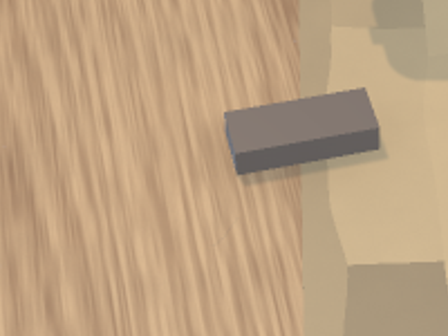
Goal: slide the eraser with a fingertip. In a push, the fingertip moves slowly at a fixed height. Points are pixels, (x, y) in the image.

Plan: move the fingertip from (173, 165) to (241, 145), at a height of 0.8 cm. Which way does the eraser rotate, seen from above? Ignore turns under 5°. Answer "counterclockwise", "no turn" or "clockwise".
no turn
